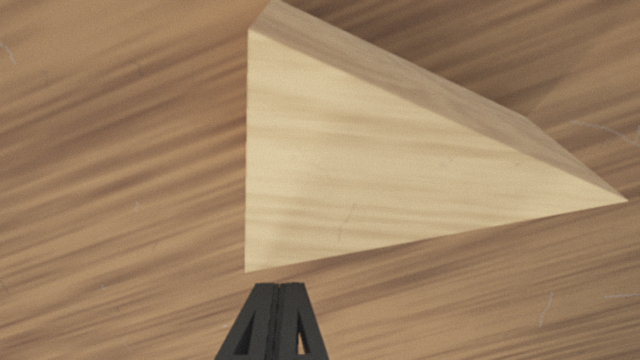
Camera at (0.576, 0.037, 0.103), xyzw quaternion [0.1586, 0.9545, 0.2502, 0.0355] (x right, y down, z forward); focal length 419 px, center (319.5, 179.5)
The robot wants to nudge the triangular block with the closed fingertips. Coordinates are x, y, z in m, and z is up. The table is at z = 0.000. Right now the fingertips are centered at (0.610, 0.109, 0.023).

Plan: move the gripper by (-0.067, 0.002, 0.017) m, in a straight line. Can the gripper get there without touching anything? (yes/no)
yes

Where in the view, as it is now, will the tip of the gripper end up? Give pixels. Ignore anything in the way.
(591, 282)

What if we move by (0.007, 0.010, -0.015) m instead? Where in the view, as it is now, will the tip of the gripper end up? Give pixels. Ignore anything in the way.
(273, 287)

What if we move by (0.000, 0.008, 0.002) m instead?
(291, 319)

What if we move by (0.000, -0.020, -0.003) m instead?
(249, 225)

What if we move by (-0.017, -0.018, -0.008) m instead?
(320, 204)
